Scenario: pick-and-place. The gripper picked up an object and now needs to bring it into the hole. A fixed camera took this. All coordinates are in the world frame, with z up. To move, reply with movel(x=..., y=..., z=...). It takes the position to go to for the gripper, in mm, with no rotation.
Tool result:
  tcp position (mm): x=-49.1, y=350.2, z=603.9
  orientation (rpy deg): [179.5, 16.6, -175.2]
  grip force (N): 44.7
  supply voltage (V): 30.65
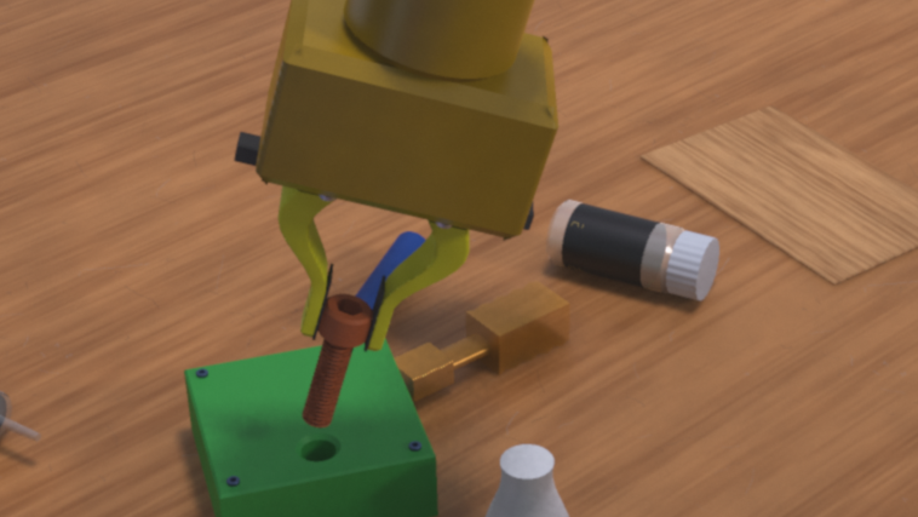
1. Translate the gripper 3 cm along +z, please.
movel(x=-49.1, y=350.2, z=633.9)
